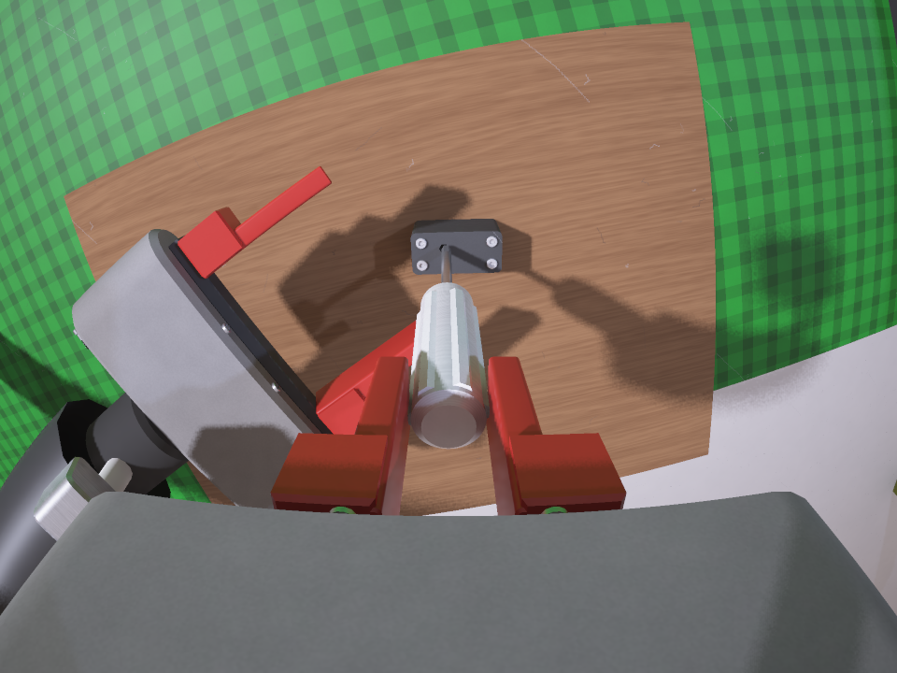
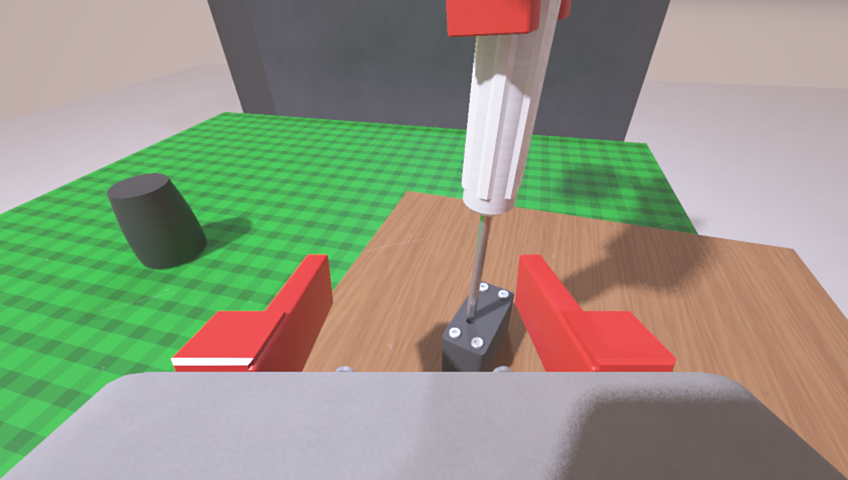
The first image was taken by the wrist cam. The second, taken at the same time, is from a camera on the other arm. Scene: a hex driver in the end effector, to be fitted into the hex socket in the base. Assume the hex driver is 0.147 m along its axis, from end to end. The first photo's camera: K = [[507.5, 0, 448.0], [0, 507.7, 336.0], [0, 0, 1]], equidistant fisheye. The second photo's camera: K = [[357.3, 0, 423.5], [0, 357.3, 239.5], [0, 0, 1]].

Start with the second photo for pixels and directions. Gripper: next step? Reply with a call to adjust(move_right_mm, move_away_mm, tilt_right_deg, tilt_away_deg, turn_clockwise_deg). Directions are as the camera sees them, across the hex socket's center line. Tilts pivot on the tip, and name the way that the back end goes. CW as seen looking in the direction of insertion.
adjust(0.3, -1.4, -3, 1, -2)

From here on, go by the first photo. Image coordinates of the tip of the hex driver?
[446, 249]

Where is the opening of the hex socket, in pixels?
[444, 248]

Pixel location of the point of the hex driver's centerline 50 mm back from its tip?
[446, 286]

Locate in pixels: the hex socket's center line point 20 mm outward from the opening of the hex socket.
[443, 259]

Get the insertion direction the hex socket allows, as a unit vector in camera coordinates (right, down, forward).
[0.00, -0.44, 0.90]

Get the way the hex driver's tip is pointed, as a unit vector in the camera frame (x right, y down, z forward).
[-0.01, -0.48, 0.88]

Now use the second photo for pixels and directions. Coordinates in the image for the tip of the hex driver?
[470, 314]

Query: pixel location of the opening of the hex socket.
[470, 320]

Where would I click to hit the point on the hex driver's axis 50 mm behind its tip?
[482, 240]

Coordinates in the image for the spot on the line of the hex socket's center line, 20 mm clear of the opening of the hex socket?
[473, 294]

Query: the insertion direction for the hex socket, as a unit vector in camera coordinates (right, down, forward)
[0.02, 0.80, 0.60]

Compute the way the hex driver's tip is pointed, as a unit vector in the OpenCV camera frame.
[-0.02, 0.78, 0.62]

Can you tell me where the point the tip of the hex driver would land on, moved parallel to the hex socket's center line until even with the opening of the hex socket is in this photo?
[470, 318]

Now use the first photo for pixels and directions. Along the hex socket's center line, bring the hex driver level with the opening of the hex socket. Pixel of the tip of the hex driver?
[446, 247]
